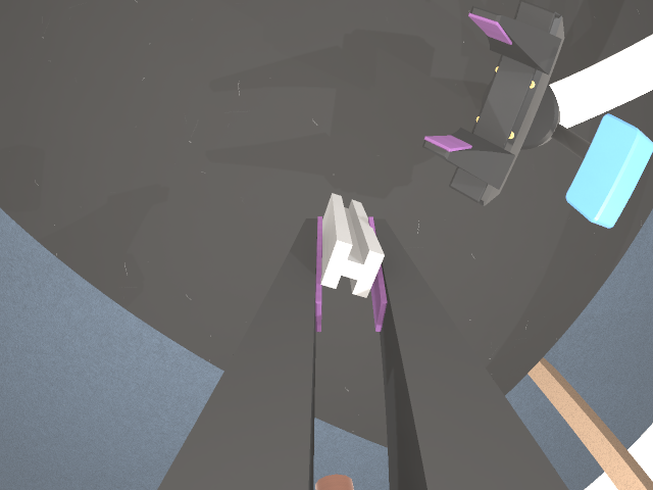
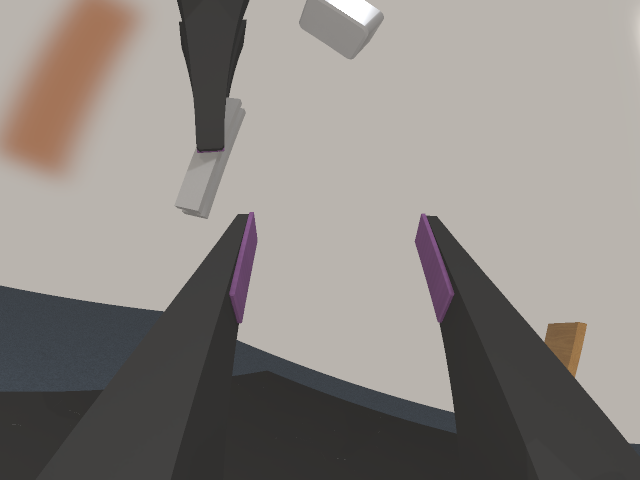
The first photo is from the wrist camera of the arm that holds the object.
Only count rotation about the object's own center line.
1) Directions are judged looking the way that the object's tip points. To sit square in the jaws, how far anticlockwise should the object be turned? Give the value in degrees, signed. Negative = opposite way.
18
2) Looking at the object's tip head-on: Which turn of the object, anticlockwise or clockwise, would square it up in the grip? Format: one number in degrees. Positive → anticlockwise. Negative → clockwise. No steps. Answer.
-18
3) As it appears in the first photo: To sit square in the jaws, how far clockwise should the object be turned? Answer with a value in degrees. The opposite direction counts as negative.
-18
